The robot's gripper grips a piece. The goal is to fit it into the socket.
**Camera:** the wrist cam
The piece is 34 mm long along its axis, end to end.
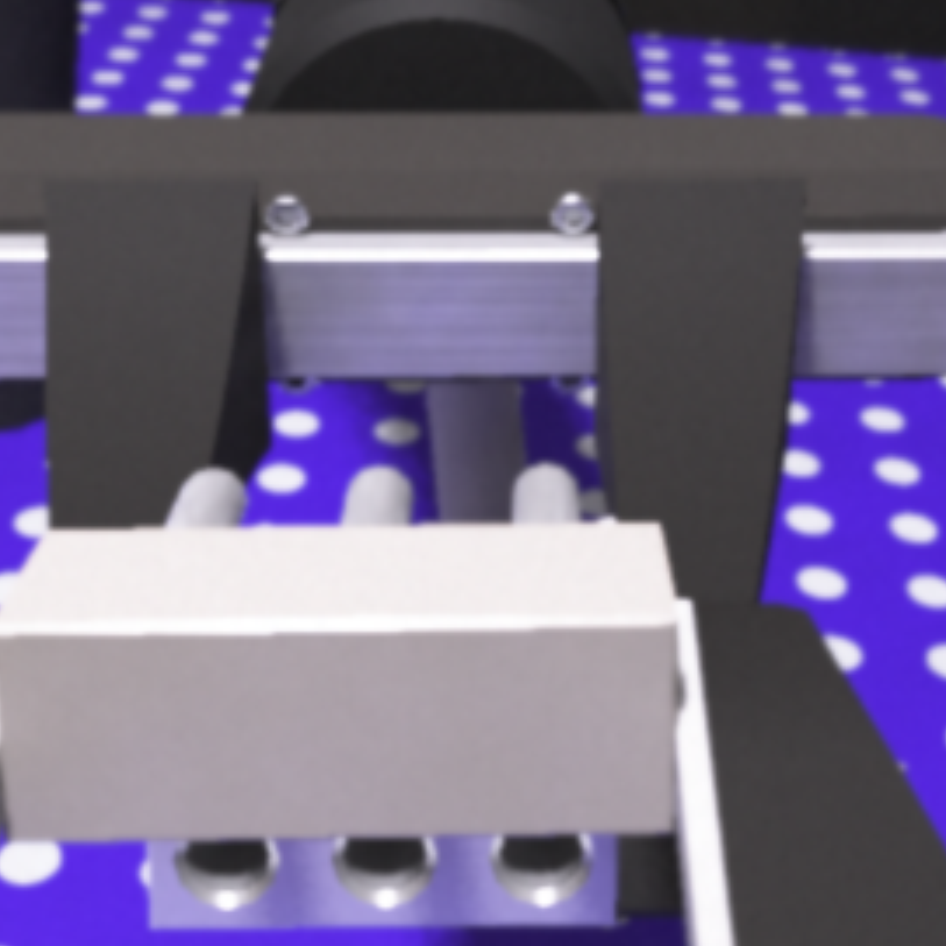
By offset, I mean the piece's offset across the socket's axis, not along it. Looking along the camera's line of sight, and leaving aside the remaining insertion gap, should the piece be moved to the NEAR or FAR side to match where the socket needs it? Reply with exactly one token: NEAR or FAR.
FAR
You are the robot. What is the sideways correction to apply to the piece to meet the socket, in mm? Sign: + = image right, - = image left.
+4 mm
